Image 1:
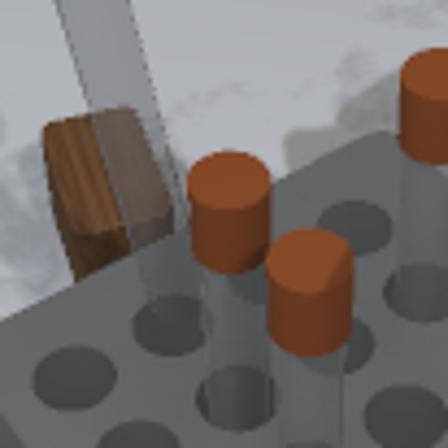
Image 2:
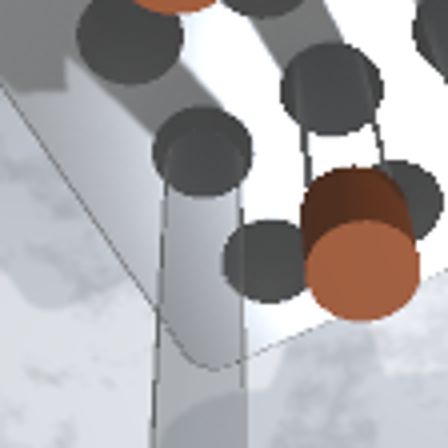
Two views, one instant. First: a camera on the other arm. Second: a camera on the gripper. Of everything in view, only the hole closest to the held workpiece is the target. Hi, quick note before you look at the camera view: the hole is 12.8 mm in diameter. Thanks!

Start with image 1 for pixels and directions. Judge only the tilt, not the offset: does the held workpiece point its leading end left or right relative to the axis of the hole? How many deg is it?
8 degrees right
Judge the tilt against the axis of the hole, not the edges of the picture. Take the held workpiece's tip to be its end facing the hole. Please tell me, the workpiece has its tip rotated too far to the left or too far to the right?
Too far to the right.
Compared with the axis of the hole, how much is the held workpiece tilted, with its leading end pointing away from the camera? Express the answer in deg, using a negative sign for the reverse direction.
0
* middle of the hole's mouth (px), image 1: (173,325)
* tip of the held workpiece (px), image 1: (181,303)
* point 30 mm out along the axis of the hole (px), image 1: (161,187)
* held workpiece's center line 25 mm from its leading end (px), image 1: (148,190)
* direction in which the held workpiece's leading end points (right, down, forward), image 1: [0.13, 0.68, 0.72]
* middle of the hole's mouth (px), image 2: (203,152)
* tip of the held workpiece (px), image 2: (203,158)
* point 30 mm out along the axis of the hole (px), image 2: (200,269)
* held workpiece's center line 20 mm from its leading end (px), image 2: (201,256)
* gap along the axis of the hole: 4.9 mm
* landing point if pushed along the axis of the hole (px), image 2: (204,141)
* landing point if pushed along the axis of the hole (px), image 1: (182,324)
